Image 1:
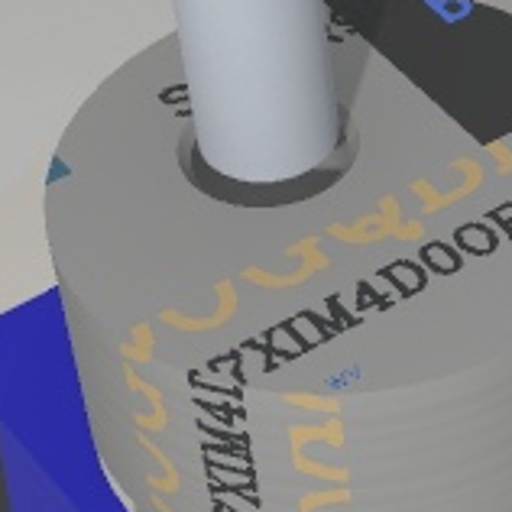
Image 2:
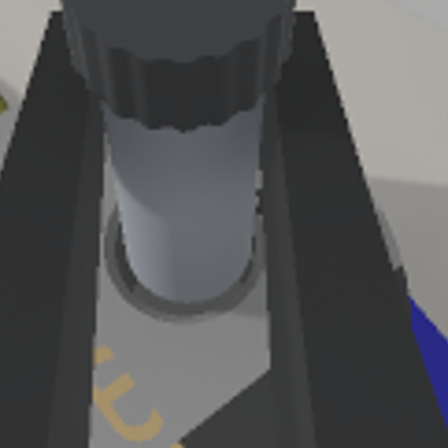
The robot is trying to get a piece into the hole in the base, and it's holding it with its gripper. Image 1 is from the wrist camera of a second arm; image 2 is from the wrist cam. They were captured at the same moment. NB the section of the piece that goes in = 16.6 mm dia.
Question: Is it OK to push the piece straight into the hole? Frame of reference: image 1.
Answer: Yes. It's lined up and straight, so guide it straight in.
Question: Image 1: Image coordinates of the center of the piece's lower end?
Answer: (269, 140)
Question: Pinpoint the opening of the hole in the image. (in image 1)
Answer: (268, 144)
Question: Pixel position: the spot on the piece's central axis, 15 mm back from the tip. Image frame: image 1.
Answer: (254, 42)
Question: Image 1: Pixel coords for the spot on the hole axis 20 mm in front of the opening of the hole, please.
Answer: (250, 13)
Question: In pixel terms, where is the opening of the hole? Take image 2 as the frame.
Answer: (184, 243)
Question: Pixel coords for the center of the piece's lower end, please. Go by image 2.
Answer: (188, 243)
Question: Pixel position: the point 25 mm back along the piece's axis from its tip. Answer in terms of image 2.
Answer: (185, 171)
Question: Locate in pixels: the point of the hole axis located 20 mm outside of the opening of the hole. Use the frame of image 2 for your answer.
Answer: (181, 189)
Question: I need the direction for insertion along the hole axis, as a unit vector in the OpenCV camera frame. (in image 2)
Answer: [0.00, 0.45, 0.89]
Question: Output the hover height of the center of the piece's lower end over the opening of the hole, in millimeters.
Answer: 0.3
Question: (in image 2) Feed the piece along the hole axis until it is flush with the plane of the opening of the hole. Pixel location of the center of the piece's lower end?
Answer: (188, 244)
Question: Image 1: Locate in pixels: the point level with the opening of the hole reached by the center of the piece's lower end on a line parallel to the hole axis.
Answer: (269, 141)
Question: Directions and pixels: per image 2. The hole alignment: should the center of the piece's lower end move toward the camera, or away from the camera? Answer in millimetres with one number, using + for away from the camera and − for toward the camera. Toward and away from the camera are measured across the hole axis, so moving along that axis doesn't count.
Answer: 0.1
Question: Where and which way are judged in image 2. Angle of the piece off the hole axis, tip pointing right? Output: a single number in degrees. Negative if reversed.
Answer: -0.3
